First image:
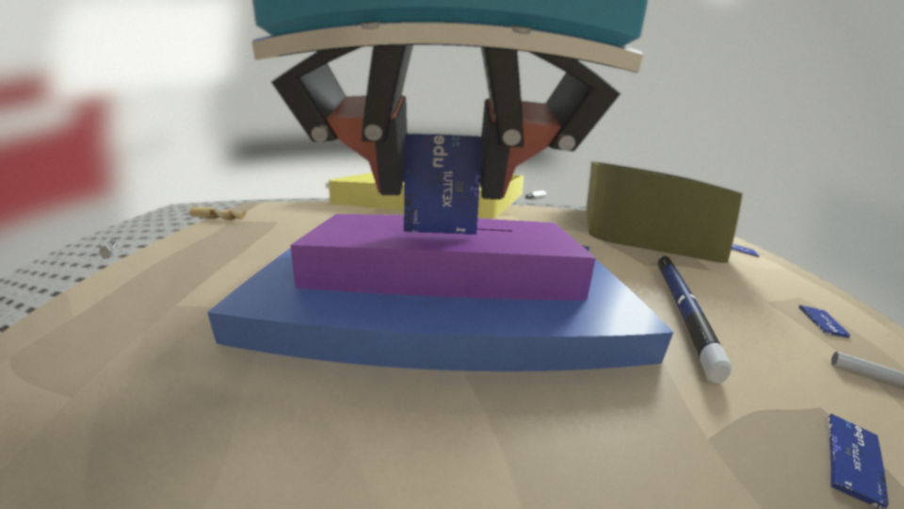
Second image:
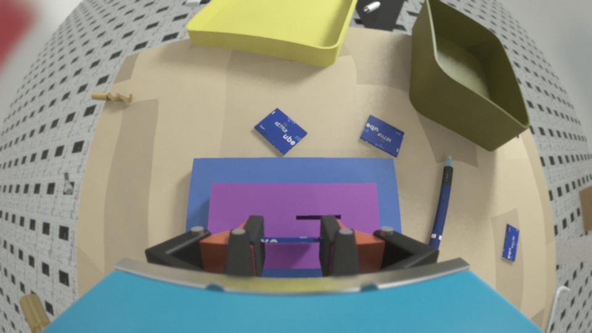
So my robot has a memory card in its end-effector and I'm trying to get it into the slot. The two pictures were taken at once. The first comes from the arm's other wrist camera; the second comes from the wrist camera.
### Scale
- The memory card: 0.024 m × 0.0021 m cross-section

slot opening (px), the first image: (479, 229)
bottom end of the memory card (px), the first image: (440, 232)
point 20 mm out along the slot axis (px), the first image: (483, 174)
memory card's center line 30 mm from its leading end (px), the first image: (443, 140)
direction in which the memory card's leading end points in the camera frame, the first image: [-0.04, 0.94, 0.33]
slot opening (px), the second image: (318, 217)
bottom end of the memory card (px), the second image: (292, 240)
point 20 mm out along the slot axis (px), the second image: (324, 212)
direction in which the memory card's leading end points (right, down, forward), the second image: [0.00, 0.33, 0.94]
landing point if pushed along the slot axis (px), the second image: (292, 240)
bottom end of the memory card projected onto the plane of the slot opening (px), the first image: (440, 236)
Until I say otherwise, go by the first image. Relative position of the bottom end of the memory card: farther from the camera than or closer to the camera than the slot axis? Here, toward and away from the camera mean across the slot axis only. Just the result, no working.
closer
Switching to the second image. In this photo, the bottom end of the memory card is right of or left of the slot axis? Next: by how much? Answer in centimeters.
left, 1.4 cm
